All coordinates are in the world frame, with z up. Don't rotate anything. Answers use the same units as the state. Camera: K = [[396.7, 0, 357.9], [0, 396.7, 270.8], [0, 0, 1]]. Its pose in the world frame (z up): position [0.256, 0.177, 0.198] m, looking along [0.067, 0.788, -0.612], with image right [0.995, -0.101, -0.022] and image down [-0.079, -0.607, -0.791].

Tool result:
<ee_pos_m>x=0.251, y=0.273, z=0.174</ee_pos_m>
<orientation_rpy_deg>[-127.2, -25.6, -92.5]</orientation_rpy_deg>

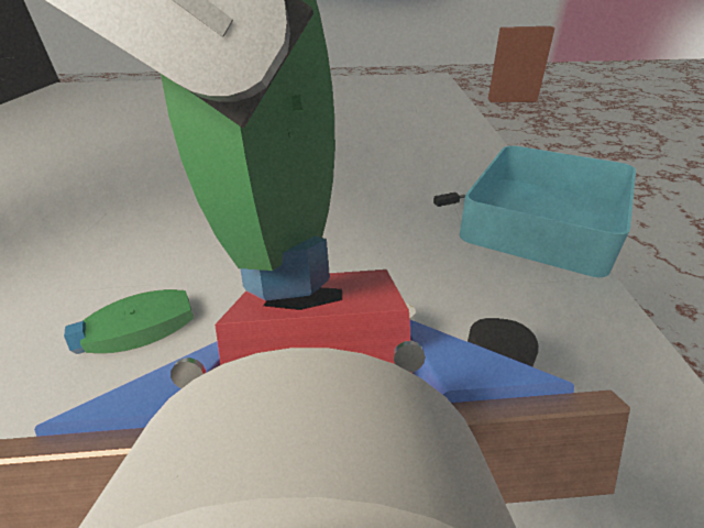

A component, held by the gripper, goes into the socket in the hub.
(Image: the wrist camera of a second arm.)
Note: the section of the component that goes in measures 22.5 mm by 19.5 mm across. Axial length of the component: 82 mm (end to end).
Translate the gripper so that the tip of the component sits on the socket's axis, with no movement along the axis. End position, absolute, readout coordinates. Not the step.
x=0.255, y=0.273, z=0.174
